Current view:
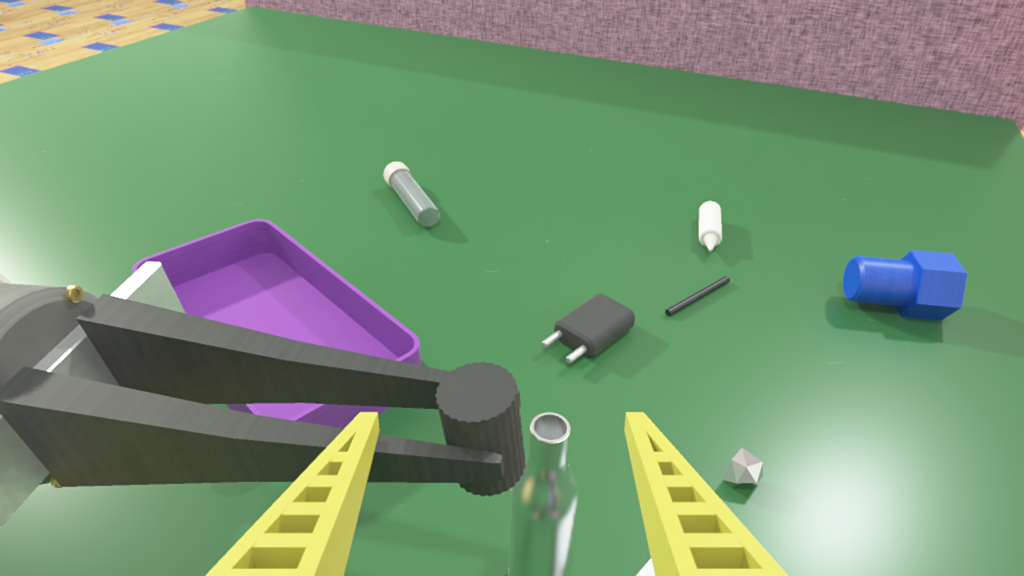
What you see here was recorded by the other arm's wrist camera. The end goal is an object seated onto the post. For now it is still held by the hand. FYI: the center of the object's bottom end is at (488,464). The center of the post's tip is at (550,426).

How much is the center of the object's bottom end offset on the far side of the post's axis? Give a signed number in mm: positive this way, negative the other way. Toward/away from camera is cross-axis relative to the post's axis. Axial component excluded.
-32.8

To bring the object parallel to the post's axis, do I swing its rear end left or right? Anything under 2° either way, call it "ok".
right

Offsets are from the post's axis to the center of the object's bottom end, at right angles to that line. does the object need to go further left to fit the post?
no

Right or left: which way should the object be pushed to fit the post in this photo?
It should be pushed to the right.

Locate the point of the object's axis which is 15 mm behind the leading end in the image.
(482,426)

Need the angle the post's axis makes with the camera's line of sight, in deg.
42

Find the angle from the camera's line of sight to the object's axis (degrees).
38

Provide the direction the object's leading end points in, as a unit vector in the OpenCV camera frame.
[0.08, 0.79, 0.61]

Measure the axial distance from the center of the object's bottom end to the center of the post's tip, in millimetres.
20.8

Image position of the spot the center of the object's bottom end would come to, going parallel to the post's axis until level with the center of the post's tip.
(488,512)

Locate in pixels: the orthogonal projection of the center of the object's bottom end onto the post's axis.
(554,379)
